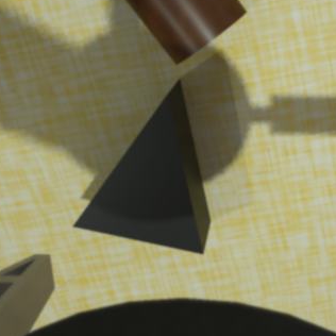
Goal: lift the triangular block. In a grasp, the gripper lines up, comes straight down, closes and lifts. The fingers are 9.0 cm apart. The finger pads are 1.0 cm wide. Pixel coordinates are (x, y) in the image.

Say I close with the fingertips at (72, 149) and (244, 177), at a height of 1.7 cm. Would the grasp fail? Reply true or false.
false
